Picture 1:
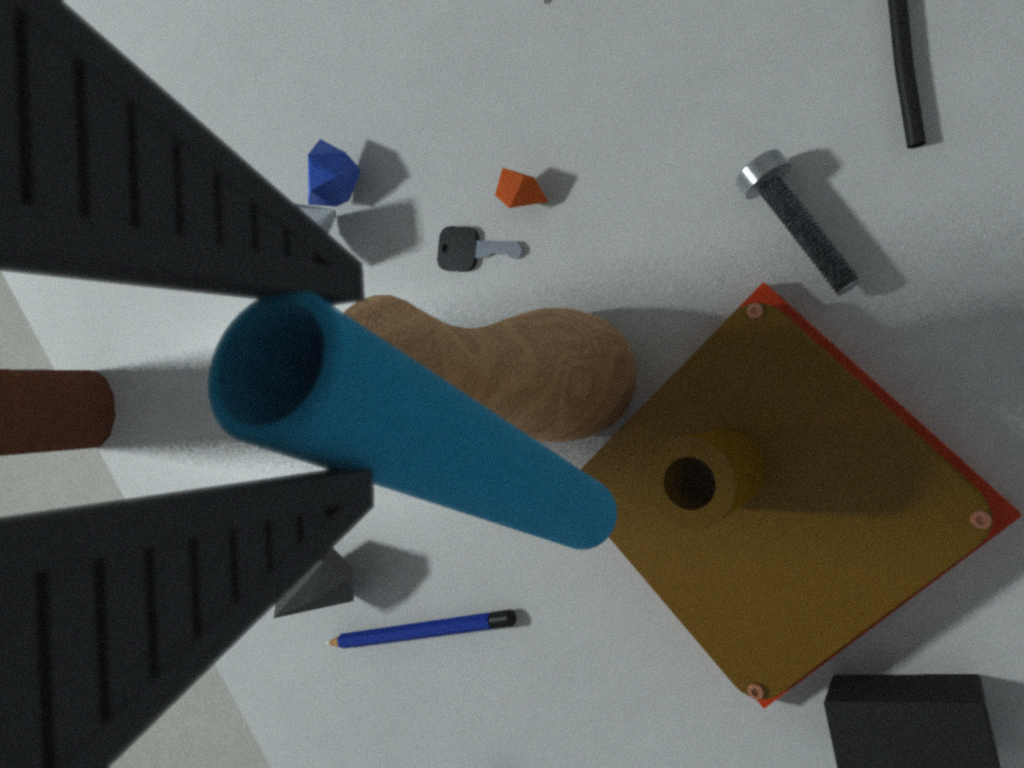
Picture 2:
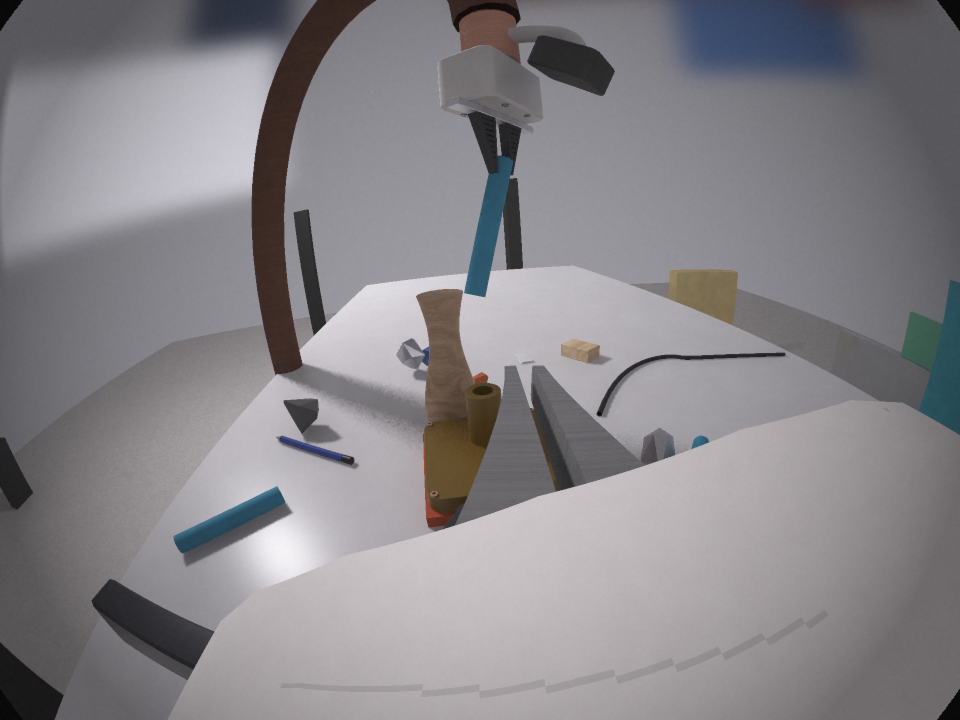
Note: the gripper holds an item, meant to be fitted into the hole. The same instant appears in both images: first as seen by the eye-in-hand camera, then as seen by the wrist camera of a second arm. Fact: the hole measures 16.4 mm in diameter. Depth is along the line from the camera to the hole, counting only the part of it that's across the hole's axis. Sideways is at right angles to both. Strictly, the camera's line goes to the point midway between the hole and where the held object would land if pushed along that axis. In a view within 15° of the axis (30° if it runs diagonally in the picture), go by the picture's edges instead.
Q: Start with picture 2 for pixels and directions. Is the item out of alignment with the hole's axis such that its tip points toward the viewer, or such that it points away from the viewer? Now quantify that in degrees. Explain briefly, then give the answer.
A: If it were straight, the item would be seen about 79° from end-on
It's seen about 89° from end-on
Its rear end leans 89 - 79 = 10° away from the viewer, so its tip points toward the viewer
Answer: 10 degrees toward
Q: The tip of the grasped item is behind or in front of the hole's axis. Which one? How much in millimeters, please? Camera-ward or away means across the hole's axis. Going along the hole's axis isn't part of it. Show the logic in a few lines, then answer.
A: Picture 2: tip at [474, 295], hole at [482, 390]
Picture 1: tip at [582, 513], hole at [689, 483]
Let g be the gap along the axis, d the offset away from picture 2's camera, and s the offset to the right in picture 2
s ≈ -0.3 mm
In picture 2 it looks 68.7 mm out along the axis: 0.9 g + 0.44 d = 68.7
In picture 1 it looks -3.3 mm across the axis (down is positive): -0.98 d - 0.2 s = -3.3
Solving: g = 74.7 mm, d = 3.4 mm
Answer: 3.4 mm behind
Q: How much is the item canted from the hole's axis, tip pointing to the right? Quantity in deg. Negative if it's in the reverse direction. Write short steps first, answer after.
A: Tip at [474, 295]
50 mm back along its center line: [488, 228]
If it were straight, that would be at [469, 226]
The difference has a component of 19.3 px to the right
At about 1.41 px/mm, that's 19.3 / 1.41 = 13.7 mm
Its rear end leans asin(13.7 / 50) = 16° that way, so its tip points to the left
Answer: -16
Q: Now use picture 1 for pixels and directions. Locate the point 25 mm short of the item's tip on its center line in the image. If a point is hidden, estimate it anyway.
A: [544, 495]
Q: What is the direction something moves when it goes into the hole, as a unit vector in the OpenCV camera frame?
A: [0.49, -0.01, 0.87]
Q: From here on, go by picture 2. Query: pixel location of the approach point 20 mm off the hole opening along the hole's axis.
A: [480, 367]
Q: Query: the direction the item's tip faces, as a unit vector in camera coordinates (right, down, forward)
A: [-0.20, 0.96, 0.19]
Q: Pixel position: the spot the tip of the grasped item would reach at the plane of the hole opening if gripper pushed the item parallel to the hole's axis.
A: [482, 388]
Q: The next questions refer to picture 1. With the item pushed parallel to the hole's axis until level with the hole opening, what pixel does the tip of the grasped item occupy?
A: [681, 475]
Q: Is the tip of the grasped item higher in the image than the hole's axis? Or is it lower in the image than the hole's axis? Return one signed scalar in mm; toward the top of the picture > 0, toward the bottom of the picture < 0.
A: 3.2
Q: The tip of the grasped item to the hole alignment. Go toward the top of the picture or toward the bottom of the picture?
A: Down
